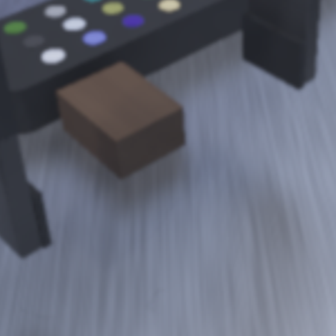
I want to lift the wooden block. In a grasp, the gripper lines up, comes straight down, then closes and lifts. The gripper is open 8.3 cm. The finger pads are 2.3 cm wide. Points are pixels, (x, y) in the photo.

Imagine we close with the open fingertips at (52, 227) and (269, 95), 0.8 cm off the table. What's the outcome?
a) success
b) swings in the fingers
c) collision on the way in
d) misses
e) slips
a
